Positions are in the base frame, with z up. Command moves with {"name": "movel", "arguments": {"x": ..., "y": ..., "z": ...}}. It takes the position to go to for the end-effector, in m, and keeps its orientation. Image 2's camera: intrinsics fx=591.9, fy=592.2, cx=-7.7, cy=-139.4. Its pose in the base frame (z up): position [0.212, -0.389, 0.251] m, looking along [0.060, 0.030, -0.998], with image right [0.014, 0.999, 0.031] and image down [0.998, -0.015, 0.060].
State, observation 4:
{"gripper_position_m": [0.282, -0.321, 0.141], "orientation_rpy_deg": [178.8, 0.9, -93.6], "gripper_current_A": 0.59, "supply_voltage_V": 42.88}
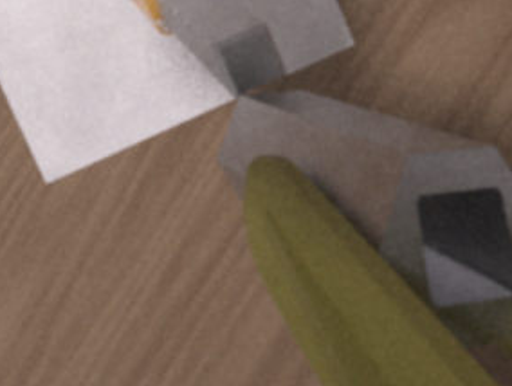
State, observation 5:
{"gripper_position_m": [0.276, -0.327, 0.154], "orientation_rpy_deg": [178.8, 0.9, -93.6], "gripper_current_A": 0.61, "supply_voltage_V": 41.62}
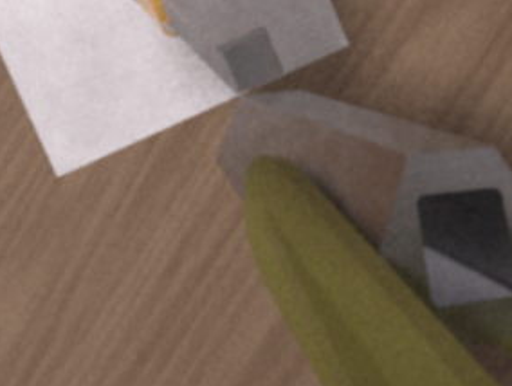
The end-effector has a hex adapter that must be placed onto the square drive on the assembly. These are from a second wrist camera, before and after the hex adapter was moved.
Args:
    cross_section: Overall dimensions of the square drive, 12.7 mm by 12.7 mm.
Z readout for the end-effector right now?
0.154
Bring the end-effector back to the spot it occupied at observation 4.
{"name": "movel", "arguments": {"x": 0.282, "y": -0.321, "z": 0.141}}
